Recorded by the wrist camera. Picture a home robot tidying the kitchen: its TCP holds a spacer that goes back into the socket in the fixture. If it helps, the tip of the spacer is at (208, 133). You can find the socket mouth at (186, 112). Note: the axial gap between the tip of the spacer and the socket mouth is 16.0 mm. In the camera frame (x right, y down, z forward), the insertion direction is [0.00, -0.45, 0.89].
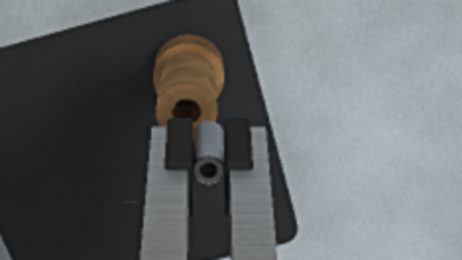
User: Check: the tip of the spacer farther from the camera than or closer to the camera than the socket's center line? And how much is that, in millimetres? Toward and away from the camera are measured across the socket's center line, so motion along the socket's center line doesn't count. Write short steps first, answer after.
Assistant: Leading end at (208, 133), socket at (186, 112)
Gap along the axis ≈ 16.0 mm
Pushed straight in, it lands at (208, 104)
Its miss has a component of 8.6 px closer to the camera
Scale that way ≈ 4.05 px/mm
Offset = 8.6 / 4.05 = 2.1 mm
Answer: 2.1 mm closer
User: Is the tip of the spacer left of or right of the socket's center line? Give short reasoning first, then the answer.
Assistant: Leading end at (208, 133), socket at (186, 112)
Gap along the axis ≈ 16.0 mm
Pushed straight in, it lands at (208, 104)
Its miss has a component of 22.0 px right
Scale that way ≈ 4.38 px/mm
Offset = 22.0 / 4.38 = 5.0 mm
Answer: right
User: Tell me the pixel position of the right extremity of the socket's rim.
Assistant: (200, 113)
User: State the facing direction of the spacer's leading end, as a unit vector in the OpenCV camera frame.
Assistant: [0.00, -0.45, 0.89]
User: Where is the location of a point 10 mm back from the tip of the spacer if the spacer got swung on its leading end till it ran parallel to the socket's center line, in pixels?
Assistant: (208, 154)
